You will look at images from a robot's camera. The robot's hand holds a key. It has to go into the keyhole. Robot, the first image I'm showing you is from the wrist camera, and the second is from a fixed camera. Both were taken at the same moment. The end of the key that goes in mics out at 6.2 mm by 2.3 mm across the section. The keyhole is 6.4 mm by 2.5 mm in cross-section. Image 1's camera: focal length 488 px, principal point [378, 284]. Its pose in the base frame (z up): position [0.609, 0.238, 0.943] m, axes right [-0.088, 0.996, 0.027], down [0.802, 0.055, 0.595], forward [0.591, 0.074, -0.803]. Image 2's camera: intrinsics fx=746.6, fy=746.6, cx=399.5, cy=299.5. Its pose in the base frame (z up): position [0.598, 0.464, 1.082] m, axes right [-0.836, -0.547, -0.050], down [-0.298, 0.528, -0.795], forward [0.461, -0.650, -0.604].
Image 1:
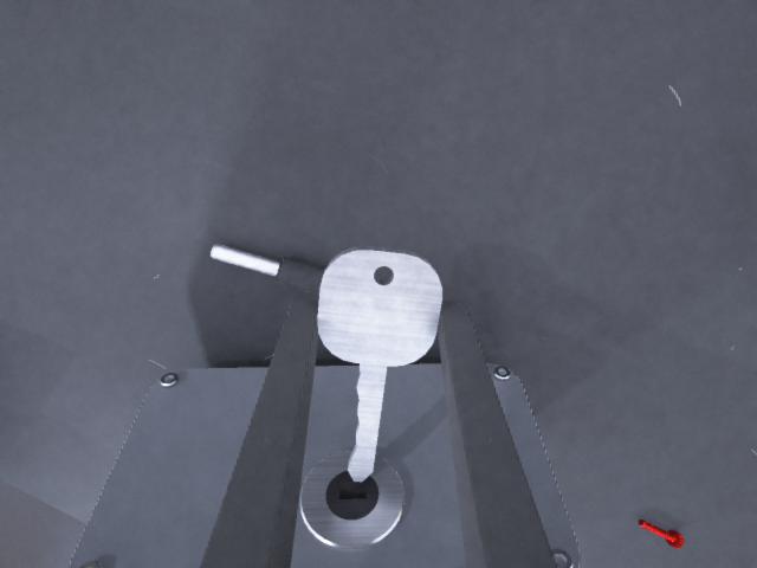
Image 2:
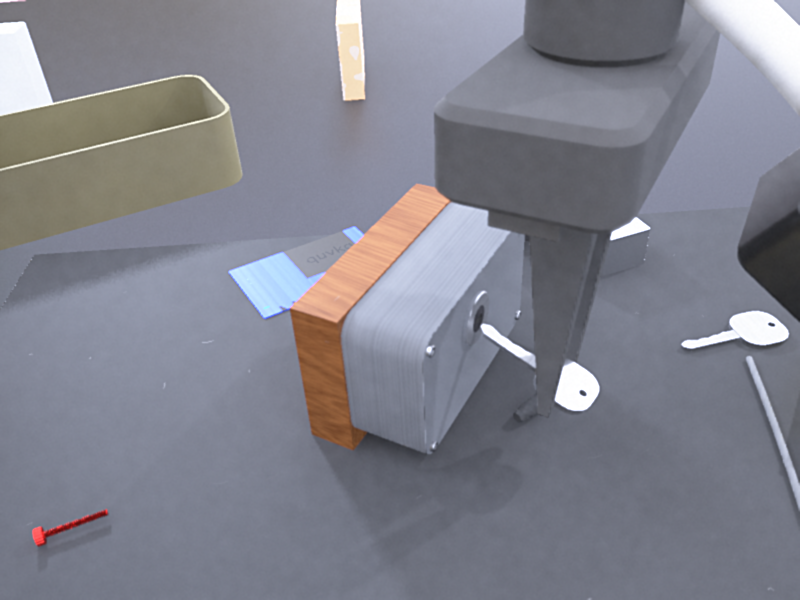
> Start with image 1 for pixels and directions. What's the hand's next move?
Tilt the key's rear end 8 degrees to the left and 18 degrees nearer to the camera, pivoting on its tip. Shift the key 1.5 mm to the left and 2.8 mm nearer to the camera. Then slide it straight in.
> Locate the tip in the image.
[358, 478]
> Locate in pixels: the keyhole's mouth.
[352, 494]
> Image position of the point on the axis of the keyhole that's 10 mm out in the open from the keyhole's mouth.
[350, 468]
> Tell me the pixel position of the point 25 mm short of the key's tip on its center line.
[369, 383]
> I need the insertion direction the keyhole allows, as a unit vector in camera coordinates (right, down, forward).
[0.00, 0.80, 0.60]
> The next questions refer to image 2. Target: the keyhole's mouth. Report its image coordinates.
[478, 318]
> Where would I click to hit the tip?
[481, 326]
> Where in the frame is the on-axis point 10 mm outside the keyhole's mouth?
[500, 325]
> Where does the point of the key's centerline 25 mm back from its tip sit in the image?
[530, 360]
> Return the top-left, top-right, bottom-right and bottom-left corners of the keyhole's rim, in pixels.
[481, 312], [481, 316], [475, 325], [475, 320]
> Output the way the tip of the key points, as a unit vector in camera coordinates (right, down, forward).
[-0.79, -0.55, 0.28]
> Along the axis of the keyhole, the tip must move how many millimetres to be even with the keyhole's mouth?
1.7 mm
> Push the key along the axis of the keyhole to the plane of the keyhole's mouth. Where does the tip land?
[477, 325]
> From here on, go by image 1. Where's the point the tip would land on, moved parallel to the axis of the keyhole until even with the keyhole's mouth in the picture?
[358, 482]
